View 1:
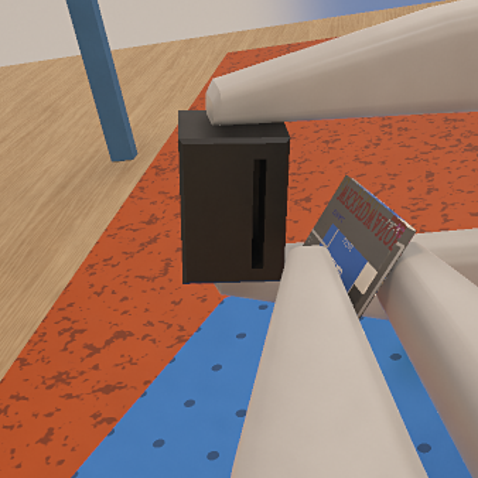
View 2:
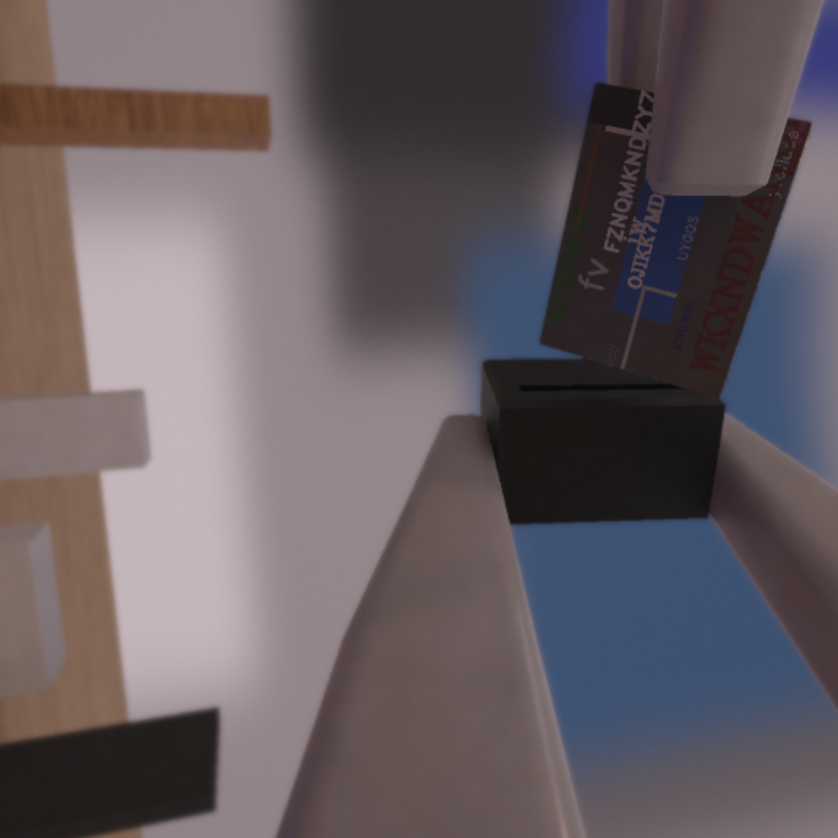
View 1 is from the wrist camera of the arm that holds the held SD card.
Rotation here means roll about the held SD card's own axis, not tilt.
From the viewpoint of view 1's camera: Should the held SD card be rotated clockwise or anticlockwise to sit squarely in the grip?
anticlockwise
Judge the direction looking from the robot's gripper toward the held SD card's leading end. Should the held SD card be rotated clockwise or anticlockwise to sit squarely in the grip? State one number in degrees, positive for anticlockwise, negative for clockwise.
30
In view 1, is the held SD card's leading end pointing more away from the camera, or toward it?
away
